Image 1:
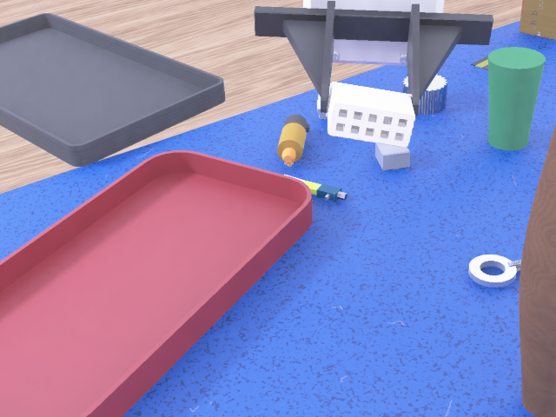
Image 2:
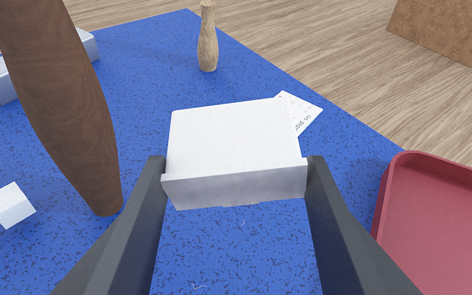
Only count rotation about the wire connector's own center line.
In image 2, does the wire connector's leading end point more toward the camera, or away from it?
Away

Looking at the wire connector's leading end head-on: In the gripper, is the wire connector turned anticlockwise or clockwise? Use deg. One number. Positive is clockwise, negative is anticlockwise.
8

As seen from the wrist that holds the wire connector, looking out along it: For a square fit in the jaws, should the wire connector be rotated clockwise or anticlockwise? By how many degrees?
Clockwise, 8°
